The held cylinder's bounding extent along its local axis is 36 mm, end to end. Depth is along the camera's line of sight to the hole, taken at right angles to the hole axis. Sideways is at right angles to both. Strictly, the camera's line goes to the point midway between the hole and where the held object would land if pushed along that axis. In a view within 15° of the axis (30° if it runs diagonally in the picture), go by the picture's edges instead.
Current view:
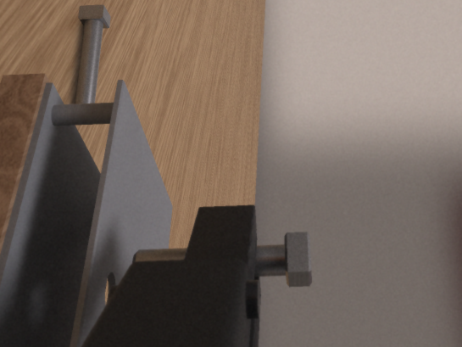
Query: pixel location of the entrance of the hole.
[110, 291]
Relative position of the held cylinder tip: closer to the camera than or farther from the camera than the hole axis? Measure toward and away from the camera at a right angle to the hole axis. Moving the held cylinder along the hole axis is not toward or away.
Closer
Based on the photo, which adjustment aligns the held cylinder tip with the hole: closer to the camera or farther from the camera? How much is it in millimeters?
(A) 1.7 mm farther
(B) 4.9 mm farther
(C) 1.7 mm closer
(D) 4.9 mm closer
B
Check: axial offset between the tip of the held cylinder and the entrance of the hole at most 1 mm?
No
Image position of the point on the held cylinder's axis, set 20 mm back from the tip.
[233, 261]
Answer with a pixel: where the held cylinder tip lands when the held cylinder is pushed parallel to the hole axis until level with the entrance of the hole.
[105, 266]
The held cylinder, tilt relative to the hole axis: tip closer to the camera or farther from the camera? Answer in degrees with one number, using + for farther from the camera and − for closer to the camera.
0
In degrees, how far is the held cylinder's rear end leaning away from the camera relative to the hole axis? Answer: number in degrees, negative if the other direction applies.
0
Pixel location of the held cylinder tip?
[134, 265]
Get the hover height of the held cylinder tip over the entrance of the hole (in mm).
6.1
